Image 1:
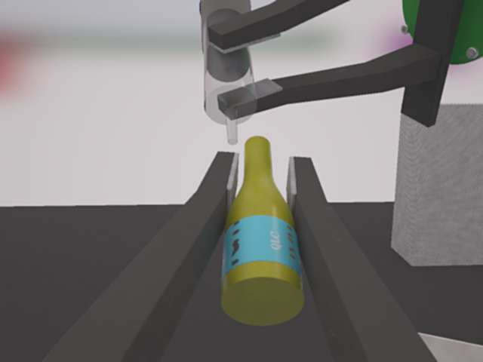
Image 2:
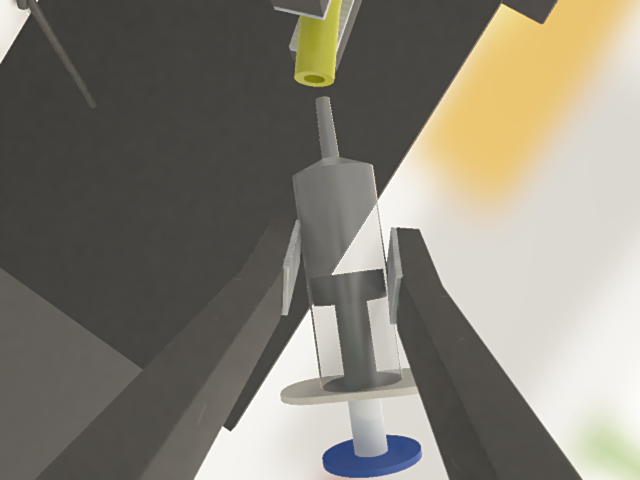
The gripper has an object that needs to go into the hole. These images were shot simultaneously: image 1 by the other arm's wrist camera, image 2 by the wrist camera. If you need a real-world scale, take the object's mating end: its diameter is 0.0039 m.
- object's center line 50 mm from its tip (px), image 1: (226, 47)
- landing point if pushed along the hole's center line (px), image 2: (322, 92)
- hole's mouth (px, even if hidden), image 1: (257, 146)
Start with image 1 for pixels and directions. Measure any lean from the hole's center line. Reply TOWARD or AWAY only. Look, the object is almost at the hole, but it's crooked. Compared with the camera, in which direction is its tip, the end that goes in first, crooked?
AWAY
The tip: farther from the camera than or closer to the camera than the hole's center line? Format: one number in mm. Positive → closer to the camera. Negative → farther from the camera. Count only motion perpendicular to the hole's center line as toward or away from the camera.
+0.9
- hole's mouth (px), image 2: (314, 79)
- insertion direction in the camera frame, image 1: [-0.01, 0.64, -0.77]
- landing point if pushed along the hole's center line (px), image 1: (232, 144)
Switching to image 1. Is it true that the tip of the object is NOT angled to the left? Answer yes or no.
yes
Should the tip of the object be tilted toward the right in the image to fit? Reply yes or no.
no
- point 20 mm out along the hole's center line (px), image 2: (306, 172)
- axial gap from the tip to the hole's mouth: 1.5 mm
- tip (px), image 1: (232, 141)
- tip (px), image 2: (322, 98)
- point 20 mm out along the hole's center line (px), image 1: (256, 113)
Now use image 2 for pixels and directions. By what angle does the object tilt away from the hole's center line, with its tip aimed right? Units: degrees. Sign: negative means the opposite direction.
-13
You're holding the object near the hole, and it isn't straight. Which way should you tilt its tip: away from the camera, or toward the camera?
away
